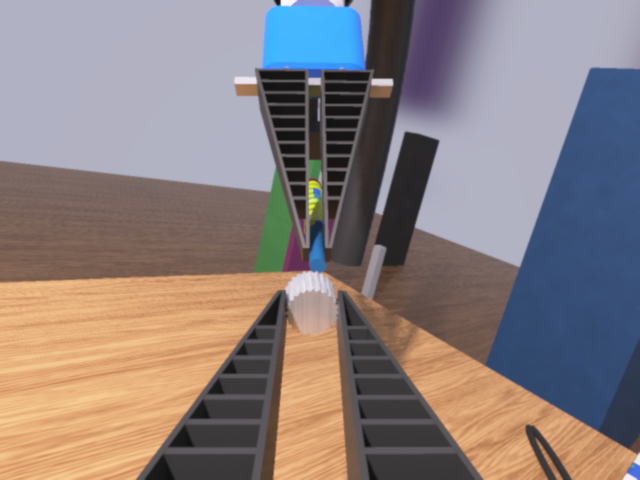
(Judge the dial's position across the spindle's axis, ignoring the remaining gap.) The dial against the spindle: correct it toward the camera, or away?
away

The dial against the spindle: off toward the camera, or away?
toward the camera

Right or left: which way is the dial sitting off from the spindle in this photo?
left

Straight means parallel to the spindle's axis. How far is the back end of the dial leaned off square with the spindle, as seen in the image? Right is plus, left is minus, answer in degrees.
3°

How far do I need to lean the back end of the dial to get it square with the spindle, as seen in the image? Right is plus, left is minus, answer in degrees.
-3°

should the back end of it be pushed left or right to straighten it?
left
